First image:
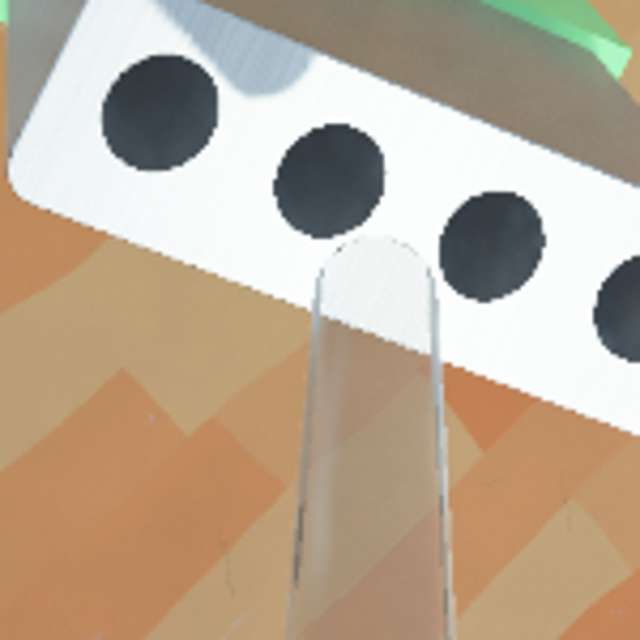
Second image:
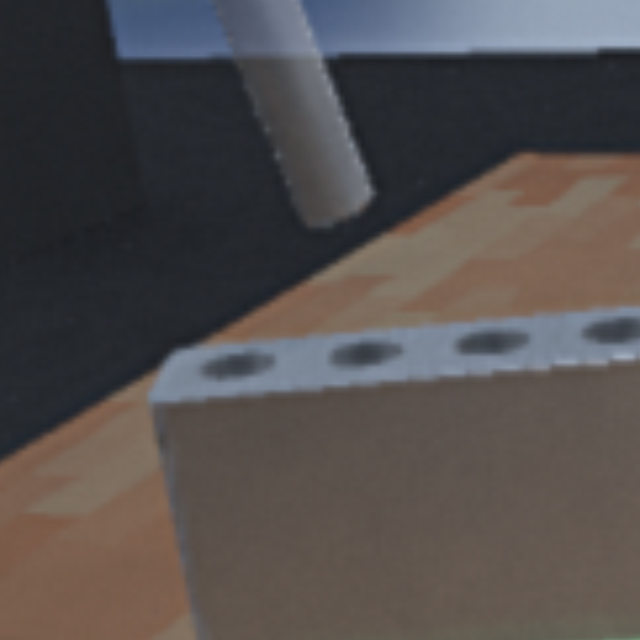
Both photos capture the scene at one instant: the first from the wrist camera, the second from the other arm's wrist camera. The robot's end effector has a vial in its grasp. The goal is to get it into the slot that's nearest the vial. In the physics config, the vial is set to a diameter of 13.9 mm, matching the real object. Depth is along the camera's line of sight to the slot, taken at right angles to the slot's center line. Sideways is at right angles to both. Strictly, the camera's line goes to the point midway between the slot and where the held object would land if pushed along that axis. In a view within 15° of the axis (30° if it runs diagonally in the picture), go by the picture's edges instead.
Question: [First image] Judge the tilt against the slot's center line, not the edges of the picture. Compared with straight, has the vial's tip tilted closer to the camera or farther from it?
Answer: Farther from the camera.

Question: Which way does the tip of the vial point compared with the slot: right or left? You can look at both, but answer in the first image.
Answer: Right

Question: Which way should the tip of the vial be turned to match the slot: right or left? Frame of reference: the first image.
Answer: Left

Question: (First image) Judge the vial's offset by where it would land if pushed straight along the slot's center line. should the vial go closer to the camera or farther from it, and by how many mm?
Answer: farther from the camera, 2 mm
